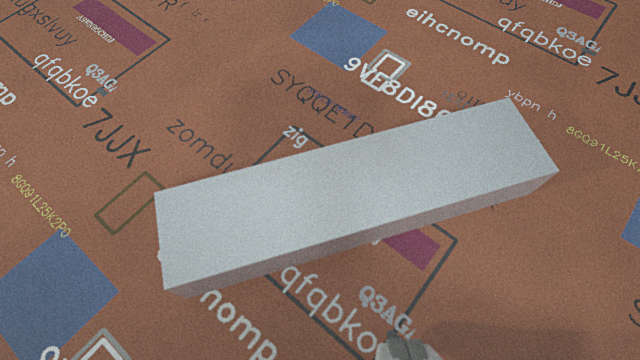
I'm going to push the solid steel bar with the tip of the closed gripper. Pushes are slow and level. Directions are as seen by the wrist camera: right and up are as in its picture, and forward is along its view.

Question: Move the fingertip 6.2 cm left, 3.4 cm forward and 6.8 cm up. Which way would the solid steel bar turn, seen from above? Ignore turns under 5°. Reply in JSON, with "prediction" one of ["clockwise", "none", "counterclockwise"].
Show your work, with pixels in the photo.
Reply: The push goes from (403, 349) to (226, 136).
In the photo, it goes mostly up.
The center of mass is at (355, 193).
The push's line passes left of the center of mass.
Pushing up, left of the center of mass, turns it clockwise.
Answer: {"prediction": "clockwise"}

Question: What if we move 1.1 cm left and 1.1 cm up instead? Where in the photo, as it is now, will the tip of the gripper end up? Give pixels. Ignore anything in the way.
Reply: (364, 311)
